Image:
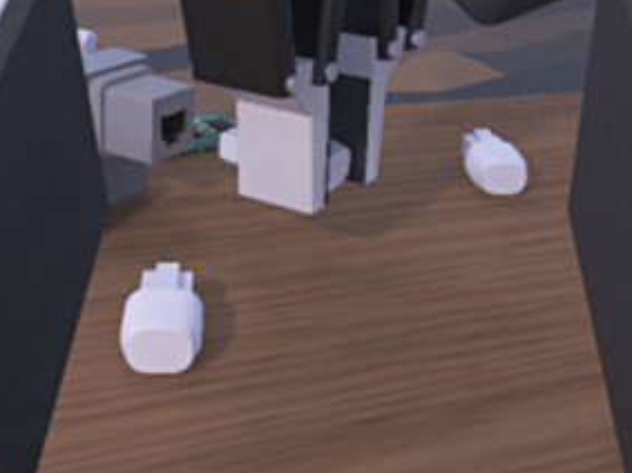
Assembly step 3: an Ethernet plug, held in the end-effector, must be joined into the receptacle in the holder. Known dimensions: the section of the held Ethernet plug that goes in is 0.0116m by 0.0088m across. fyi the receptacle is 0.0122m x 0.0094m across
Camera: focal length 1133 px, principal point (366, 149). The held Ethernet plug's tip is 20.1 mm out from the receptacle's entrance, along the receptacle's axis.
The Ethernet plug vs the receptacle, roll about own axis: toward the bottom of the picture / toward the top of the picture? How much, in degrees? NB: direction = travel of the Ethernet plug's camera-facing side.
0°
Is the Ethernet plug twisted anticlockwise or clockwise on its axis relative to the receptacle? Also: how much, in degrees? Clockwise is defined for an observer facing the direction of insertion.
0°
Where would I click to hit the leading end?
(231, 139)
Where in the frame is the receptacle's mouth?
(173, 124)
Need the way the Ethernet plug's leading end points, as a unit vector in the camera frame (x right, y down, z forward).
[-0.89, -0.24, 0.40]
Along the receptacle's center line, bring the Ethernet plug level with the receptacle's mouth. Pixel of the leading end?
(172, 124)
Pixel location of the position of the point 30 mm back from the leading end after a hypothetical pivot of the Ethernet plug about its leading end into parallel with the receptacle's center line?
(325, 164)
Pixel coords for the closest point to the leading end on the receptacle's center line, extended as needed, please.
(231, 140)
